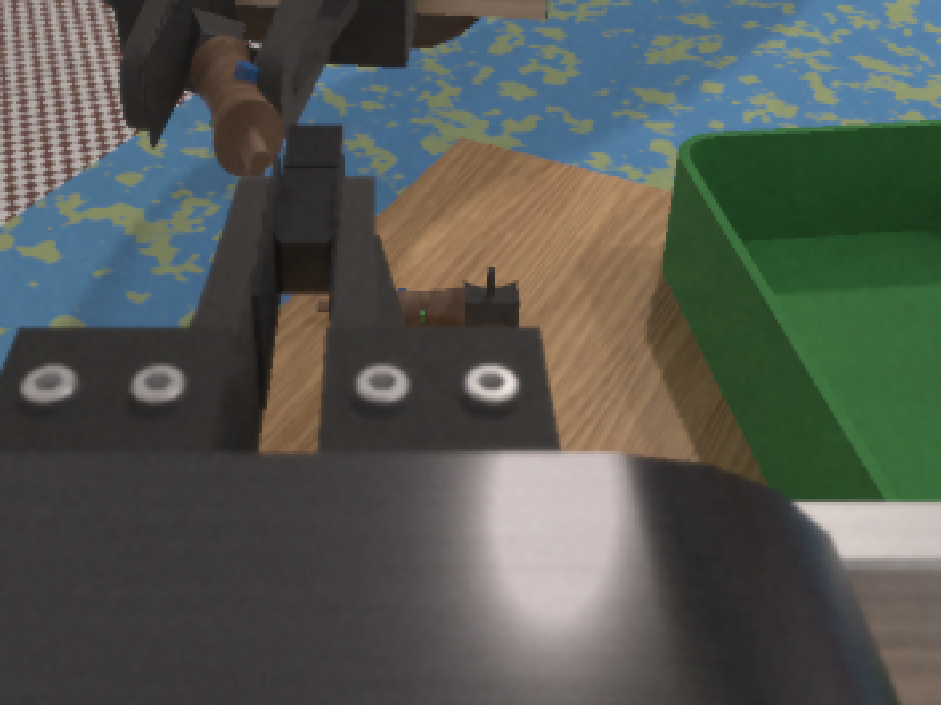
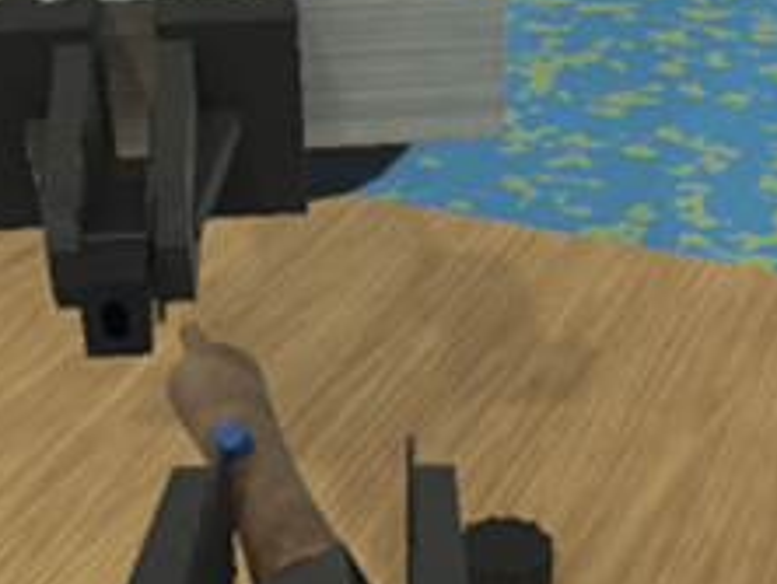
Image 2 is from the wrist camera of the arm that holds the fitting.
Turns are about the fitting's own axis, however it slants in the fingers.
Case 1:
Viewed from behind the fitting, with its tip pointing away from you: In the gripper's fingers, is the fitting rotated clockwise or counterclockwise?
Counterclockwise
